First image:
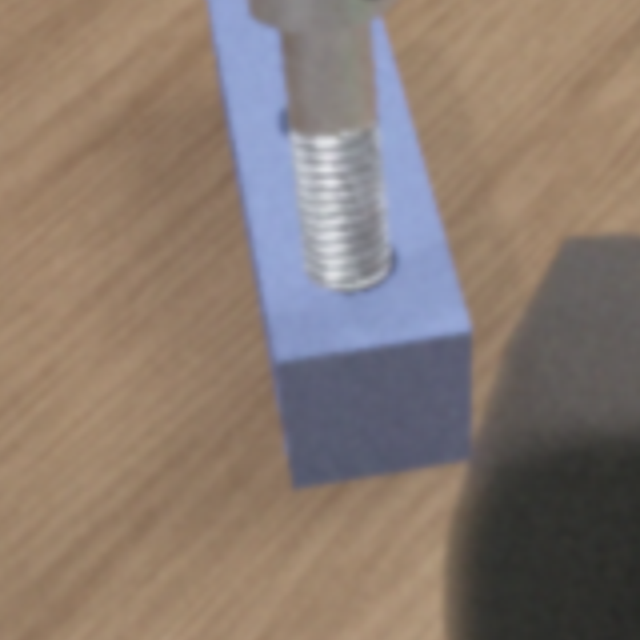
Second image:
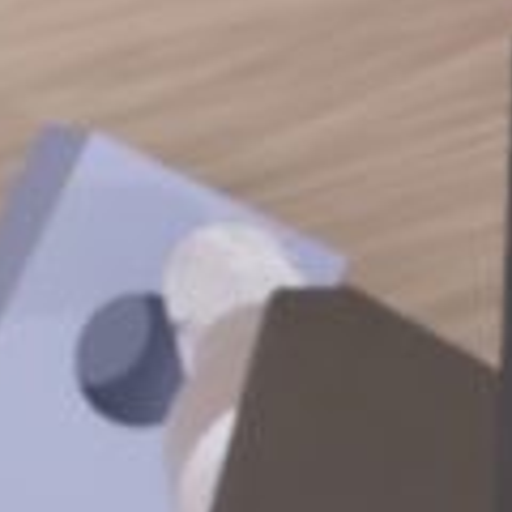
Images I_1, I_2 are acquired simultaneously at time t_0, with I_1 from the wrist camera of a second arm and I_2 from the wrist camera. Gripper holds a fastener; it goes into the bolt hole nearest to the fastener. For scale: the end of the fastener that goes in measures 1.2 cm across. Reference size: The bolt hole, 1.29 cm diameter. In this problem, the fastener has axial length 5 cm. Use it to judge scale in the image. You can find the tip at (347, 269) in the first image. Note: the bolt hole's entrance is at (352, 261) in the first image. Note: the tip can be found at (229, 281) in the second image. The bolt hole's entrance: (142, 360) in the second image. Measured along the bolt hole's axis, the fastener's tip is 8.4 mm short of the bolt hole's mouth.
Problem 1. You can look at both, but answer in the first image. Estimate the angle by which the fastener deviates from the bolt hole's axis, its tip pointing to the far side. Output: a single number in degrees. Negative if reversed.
-14
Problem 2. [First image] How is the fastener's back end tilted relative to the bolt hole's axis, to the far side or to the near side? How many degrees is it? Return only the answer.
14 degrees to the far side
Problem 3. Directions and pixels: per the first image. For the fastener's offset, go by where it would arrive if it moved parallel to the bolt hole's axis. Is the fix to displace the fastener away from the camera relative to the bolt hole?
Yes
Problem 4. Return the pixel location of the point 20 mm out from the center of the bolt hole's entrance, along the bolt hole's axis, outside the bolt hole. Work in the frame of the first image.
(343, 153)
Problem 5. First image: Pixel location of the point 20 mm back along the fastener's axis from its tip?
(335, 135)
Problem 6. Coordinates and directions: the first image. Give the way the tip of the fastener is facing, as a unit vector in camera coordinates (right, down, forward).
[0.10, 0.82, 0.56]
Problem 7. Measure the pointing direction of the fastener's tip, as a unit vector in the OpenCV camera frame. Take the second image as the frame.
[0.01, -0.29, 0.96]
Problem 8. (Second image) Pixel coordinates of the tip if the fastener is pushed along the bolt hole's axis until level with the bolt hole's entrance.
(207, 271)
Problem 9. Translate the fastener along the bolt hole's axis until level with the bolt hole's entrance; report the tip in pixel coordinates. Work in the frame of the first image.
(351, 312)
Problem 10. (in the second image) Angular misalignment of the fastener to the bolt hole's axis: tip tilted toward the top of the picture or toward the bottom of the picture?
up
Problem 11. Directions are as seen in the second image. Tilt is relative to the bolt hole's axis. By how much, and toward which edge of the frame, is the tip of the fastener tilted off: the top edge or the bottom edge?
12° toward the top edge
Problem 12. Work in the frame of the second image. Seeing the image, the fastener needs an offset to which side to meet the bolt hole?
The left
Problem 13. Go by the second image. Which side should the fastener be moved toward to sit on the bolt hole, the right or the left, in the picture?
left
